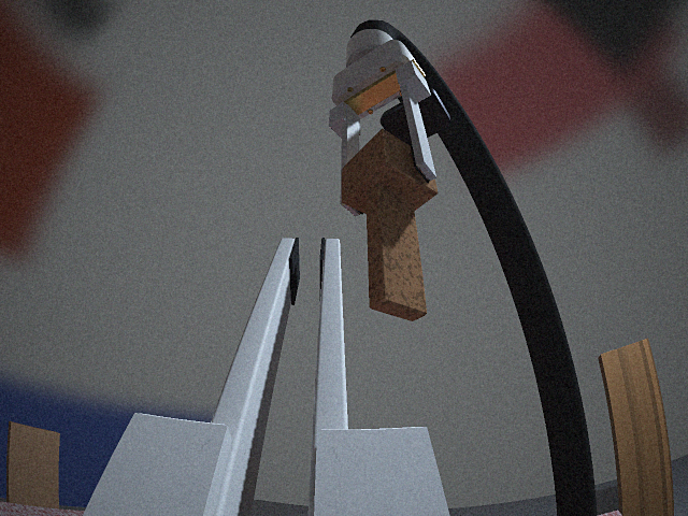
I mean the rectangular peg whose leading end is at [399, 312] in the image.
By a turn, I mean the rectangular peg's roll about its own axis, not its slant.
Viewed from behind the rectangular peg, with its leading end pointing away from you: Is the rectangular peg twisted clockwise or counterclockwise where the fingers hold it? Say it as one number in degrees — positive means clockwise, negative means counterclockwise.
16.3

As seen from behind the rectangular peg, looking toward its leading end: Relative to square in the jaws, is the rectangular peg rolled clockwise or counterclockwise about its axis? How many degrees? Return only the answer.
Clockwise, 16.3 deg

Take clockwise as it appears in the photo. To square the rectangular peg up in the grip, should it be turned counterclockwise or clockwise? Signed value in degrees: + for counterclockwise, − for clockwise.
-16.3
